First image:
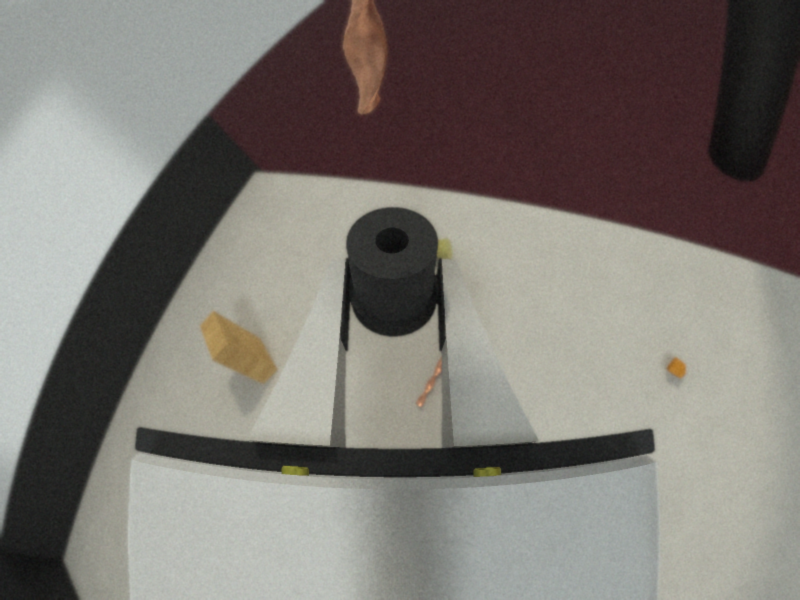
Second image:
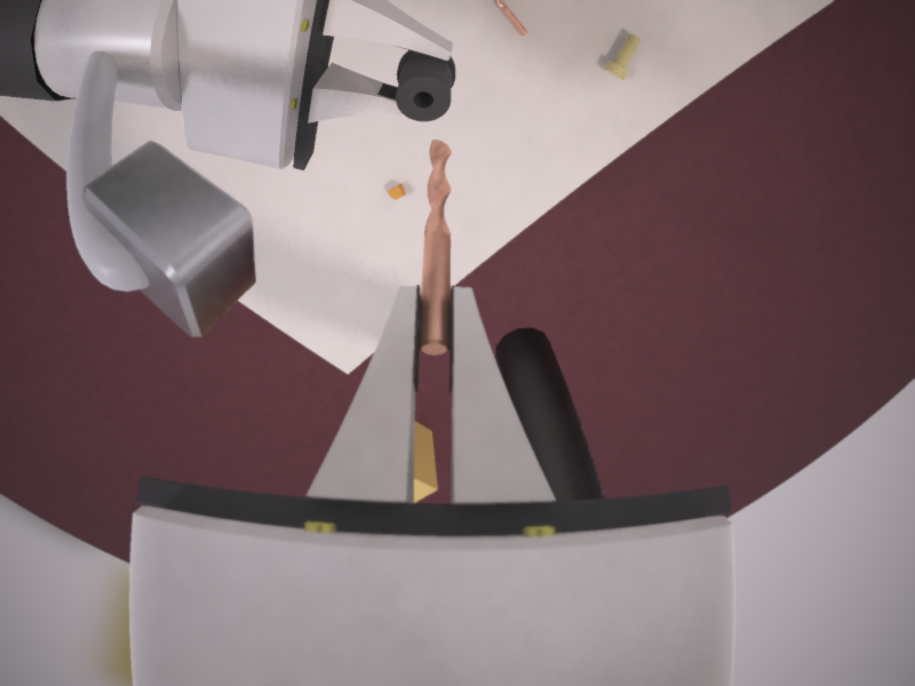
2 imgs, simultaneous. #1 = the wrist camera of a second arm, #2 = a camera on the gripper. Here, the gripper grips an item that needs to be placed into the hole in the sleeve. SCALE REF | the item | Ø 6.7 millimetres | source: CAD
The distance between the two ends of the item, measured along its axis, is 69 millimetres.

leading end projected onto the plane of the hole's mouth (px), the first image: (377, 218)
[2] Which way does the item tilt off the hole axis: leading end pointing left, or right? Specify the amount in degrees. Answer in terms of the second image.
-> 0°
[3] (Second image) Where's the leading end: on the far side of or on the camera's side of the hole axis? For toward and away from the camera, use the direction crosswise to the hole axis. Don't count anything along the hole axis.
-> camera's side
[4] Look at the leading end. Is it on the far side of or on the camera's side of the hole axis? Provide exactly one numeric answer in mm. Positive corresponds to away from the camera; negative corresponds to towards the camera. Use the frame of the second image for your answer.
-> -2
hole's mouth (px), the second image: (423, 99)
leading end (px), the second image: (441, 145)
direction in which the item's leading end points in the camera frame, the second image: [0.00, -0.89, 0.46]
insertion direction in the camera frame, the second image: [0.00, -0.89, 0.46]
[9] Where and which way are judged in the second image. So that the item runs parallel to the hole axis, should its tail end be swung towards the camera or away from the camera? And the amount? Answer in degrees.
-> 0°
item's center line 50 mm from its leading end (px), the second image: (436, 275)
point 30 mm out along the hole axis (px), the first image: (388, 120)
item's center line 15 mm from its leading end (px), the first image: (363, 23)
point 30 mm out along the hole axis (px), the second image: (418, 149)
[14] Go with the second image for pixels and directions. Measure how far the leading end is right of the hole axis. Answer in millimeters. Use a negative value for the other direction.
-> 7
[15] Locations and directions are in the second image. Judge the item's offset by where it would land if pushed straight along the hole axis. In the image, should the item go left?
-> Yes
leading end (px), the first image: (368, 104)
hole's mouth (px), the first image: (392, 240)
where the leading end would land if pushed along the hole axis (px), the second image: (443, 96)
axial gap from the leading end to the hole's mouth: 29 mm
